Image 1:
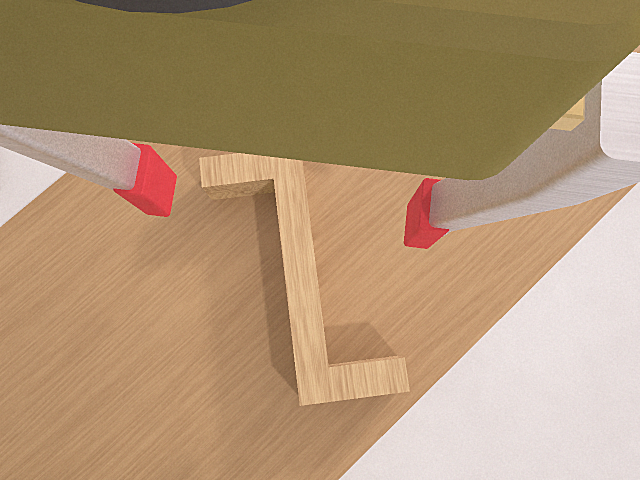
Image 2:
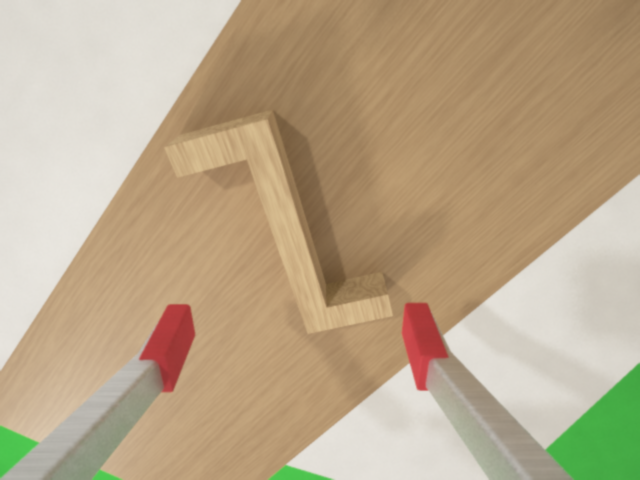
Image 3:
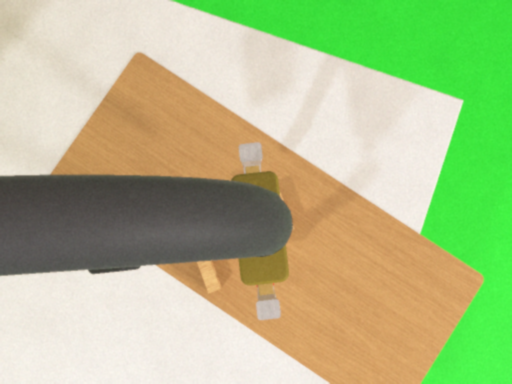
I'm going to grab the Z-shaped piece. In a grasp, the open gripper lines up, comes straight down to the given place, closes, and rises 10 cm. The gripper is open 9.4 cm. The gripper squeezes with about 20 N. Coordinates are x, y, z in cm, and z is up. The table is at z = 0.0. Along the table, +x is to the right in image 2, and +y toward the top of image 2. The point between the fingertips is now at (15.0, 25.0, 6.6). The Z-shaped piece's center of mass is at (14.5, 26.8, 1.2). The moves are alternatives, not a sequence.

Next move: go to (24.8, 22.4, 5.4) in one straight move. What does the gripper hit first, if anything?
Nothing

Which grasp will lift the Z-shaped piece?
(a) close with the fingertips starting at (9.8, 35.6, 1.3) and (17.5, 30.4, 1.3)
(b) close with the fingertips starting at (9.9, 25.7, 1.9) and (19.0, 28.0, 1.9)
(b)

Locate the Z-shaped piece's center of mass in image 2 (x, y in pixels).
(291, 230)

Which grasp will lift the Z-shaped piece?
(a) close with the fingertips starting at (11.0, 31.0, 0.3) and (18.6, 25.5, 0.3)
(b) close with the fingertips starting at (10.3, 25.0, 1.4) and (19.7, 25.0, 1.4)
(b)

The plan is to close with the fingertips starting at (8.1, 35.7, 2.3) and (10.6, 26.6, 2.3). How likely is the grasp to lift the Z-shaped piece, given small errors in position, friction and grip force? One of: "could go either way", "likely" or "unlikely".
could go either way

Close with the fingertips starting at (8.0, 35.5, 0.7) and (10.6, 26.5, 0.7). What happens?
It's held firmly, and lifts cleanly.

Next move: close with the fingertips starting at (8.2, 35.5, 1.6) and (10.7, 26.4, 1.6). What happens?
It's held firmly, and lifts cleanly.

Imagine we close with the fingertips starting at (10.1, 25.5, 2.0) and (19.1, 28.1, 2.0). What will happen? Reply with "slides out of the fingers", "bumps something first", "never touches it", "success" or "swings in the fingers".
success

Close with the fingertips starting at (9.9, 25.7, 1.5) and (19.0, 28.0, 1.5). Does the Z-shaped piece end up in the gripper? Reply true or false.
true
